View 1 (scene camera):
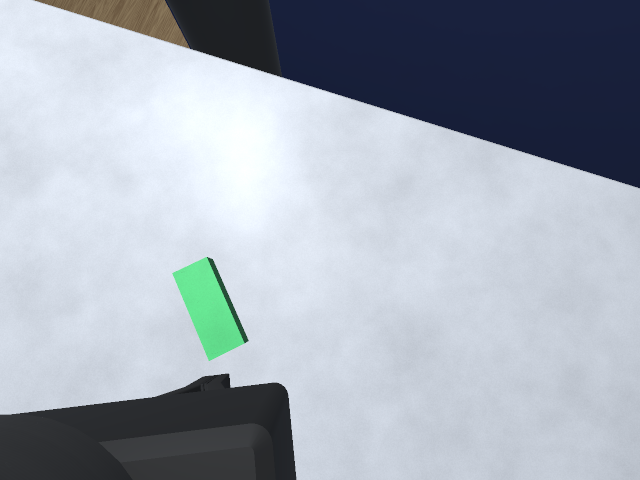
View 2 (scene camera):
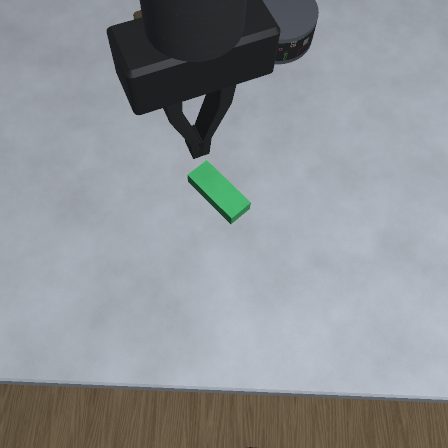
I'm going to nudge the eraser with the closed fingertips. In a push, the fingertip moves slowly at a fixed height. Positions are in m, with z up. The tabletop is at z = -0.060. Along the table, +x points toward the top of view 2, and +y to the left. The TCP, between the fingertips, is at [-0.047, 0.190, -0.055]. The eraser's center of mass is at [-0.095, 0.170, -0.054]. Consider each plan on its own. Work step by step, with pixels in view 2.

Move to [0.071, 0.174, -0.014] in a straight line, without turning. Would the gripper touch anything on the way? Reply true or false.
Path of the gripper's tip: [197, 147] to [216, 22]
Height above the table: 0.005 m to 0.046 m
Nothing is in the way.
Answer: false

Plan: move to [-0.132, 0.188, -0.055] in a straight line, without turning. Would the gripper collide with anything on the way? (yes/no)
Path of the gripper's tip: [197, 147] to [197, 229]
Height above the table: 0.005 m to 0.005 m
After 0.010 m, a finger hits the eraser at [206, 164].
Answer: yes

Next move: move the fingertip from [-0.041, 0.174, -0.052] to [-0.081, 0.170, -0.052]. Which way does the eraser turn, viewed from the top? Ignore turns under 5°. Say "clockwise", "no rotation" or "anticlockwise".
Center of mass: [218, 191]
Path: [214, 141] to [217, 178]
Looking along the push, its line passes 0.001 m left of the center of mass.
The fingertip meets that side 53° from head-on, so it slides along it, and the force ends up right of the center of mass.
That turns it counterclockwise.
Answer: anticlockwise

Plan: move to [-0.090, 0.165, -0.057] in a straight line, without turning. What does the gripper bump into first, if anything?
Path of the gripper's tip: [197, 147] to [224, 188]
Height above the table: 0.005 m to 0.003 m
After 0.010 m, a finger hits the eraser at [206, 160].
Answer: The eraser

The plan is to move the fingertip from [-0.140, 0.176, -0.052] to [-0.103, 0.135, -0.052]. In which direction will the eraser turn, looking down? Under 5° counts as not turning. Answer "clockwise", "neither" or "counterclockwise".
Center of mass: [218, 191]
Path: [211, 237] to [256, 199]
Looking along the push, its line passes 0.029 m right of the center of mass.
Pushing on the right turns it counterclockwise.
Answer: counterclockwise

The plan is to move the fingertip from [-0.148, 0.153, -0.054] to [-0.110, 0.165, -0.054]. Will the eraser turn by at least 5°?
Center of mass: [218, 191]
Path: [237, 246] to [223, 207]
The line of the push goes through the center of mass.
That leaves almost no lever to turn it.
Answer: No

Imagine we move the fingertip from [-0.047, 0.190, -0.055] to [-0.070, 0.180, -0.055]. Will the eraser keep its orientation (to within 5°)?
Center of mass: [218, 191]
Path: [197, 147] to [207, 169]
The line of the push goes through the center of mass.
That leaves almost no lever to turn it.
Answer: Yes

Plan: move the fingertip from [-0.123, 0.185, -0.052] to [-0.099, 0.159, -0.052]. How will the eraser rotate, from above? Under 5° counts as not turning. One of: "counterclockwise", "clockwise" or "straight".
Center of mass: [218, 191]
Path: [201, 218] to [230, 194]
Looking along the push, its line passes 0.010 m right of the center of mass.
Pushing on the right turns it counterclockwise.
Answer: counterclockwise
